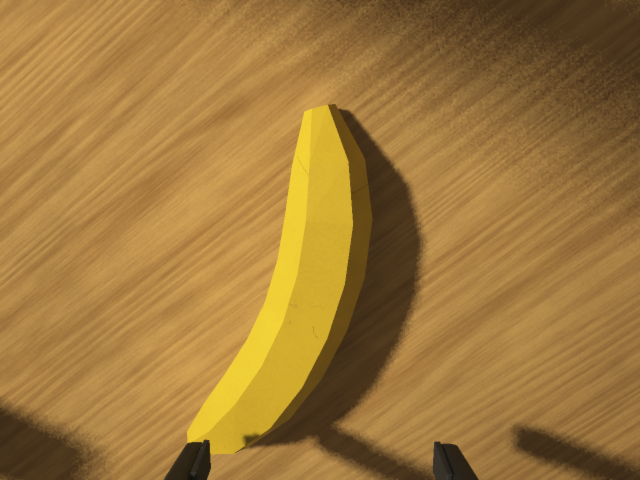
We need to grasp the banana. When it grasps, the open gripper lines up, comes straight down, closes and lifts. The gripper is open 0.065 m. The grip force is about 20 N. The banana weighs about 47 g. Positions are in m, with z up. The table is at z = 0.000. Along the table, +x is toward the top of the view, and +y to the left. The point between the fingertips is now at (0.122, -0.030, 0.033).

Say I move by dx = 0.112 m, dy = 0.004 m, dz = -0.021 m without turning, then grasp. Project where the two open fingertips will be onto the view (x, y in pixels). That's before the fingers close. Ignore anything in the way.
(193, 62) and (420, 63)

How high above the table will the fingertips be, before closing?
0.013 m

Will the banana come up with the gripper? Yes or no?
No

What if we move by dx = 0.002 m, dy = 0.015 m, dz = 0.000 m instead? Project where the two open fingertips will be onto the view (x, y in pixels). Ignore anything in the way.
(157, 447) and (380, 449)

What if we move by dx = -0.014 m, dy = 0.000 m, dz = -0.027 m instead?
(230, 439) and (413, 441)
